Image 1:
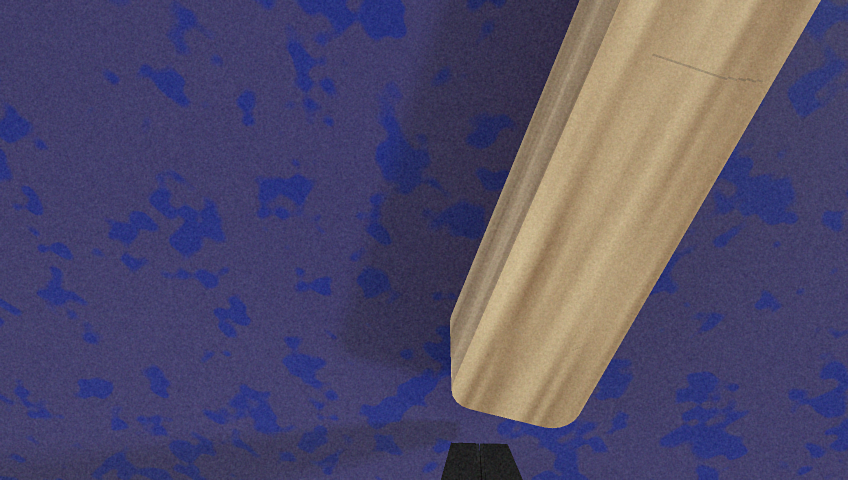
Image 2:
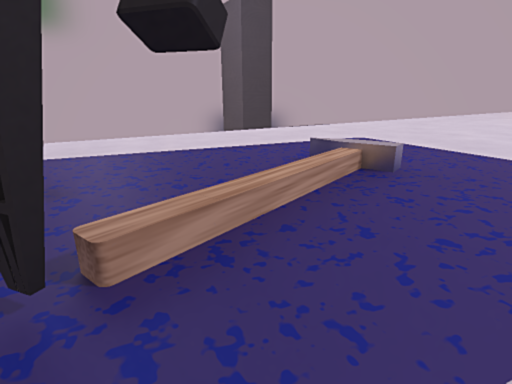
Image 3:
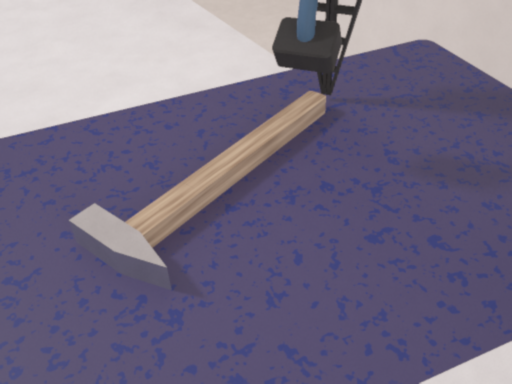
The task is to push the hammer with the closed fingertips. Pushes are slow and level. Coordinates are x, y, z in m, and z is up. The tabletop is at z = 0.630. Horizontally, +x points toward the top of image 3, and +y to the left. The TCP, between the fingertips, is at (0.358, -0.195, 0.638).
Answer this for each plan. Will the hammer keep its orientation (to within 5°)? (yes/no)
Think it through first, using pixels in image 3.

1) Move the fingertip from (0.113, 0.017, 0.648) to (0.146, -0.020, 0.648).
Center of mass: (138, 229)
Path: (60, 264) to (121, 230)
The line of the push goes through the center of mass.
That leaves almost no lever to turn it.
Answer: yes
